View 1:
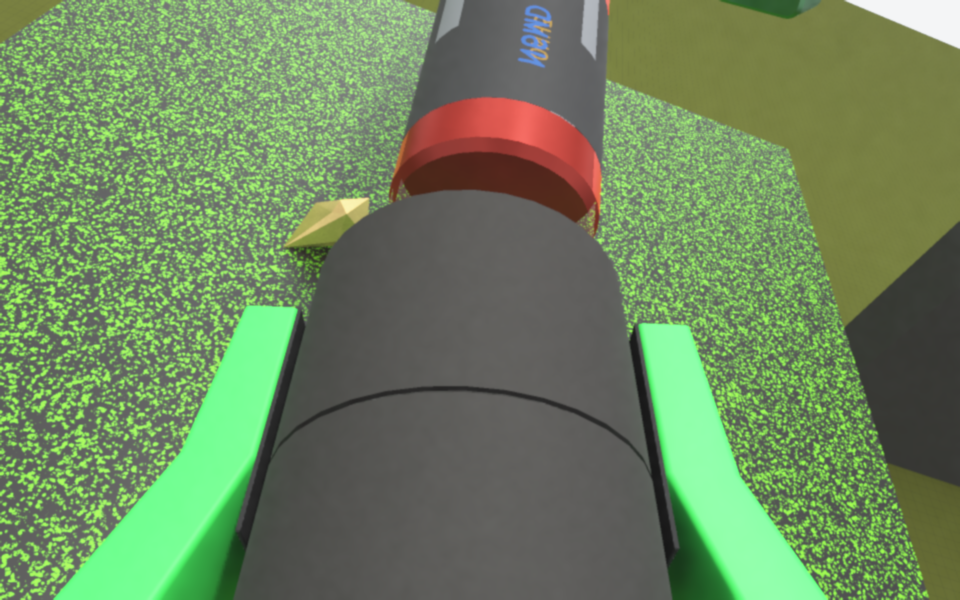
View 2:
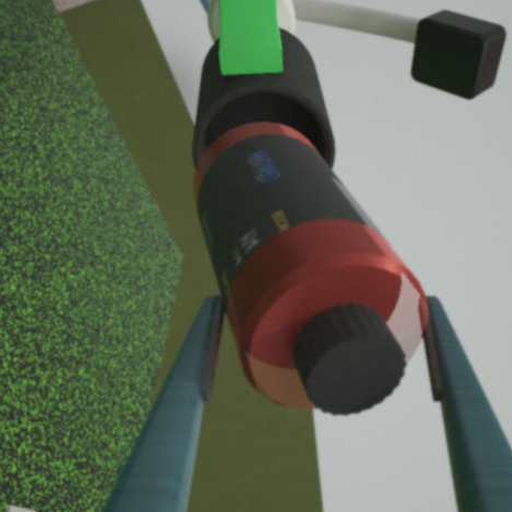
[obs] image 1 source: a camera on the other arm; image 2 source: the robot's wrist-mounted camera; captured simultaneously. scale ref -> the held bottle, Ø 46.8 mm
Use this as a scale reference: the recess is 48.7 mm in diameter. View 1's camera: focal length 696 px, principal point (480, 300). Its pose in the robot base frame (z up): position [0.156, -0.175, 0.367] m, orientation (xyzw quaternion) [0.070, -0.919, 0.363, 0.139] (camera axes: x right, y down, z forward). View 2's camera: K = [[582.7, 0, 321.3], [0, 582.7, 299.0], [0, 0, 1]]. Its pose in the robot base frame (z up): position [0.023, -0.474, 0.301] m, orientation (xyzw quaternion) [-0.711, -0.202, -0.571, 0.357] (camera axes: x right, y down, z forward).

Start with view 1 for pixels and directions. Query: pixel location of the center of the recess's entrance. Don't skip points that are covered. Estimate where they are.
(468, 311)

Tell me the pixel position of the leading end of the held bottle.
(491, 222)

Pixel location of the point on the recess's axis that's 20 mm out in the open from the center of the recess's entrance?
(472, 241)

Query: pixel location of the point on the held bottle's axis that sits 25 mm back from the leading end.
(504, 142)

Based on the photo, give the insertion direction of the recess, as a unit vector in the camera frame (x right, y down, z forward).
[-0.02, 0.72, -0.70]

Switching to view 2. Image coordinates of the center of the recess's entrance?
(264, 155)

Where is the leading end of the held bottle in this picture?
(259, 185)

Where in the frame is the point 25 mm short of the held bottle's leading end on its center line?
(275, 218)

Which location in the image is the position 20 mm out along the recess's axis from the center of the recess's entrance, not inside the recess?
(266, 181)

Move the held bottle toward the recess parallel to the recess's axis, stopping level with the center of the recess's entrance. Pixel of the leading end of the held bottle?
(257, 145)

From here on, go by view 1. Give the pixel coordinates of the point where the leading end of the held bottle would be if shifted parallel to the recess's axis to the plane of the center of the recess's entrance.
(490, 322)

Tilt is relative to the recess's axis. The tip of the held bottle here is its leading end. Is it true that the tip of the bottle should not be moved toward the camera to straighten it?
No

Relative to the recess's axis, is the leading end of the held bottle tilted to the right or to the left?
Left

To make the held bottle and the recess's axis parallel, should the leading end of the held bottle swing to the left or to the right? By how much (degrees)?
6° right

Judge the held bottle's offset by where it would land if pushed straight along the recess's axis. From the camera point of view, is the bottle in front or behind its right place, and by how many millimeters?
Behind, 2.7 mm

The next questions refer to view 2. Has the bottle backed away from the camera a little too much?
No
